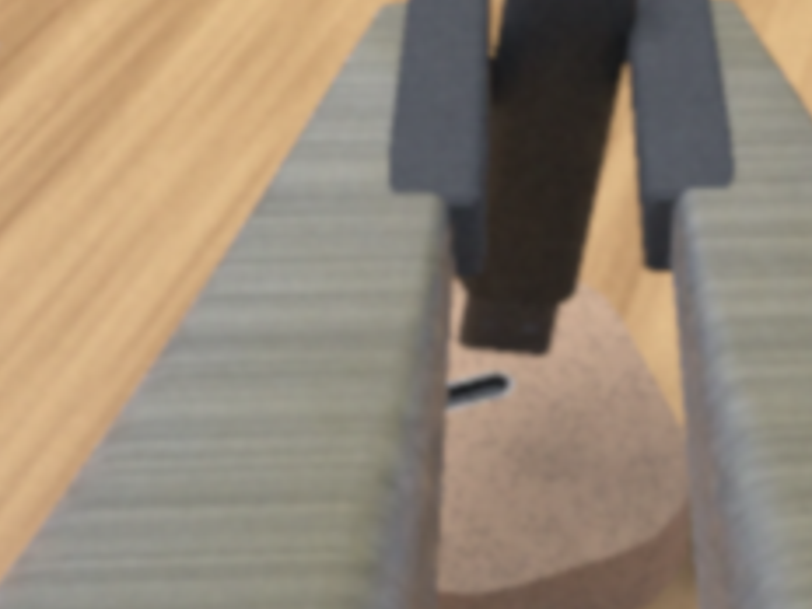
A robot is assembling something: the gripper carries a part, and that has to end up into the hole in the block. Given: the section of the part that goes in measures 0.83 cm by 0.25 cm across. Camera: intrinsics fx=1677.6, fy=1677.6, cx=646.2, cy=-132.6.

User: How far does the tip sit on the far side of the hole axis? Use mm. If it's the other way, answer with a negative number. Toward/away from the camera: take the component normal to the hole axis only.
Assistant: -6.3

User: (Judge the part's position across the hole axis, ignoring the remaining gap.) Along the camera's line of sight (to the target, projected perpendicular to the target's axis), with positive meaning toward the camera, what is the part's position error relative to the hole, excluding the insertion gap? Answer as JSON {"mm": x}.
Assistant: {"mm": 6.3}

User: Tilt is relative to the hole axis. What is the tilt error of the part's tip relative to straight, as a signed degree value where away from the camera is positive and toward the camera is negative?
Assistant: -2°

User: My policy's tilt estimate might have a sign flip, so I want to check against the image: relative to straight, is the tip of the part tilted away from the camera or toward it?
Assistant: The tip is tilted toward the camera.

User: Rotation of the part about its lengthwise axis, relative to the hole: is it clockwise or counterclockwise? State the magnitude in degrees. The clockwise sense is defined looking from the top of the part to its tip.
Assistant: 19° clockwise

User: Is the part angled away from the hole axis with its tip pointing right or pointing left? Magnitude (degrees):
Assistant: 9° left

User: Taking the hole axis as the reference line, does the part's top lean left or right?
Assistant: right

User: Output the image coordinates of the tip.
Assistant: [504, 345]

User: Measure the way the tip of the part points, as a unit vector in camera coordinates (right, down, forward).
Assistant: [-0.18, 0.89, 0.42]

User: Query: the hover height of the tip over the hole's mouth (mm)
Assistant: 11.9

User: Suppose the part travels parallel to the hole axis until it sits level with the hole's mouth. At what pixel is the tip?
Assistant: [504, 442]
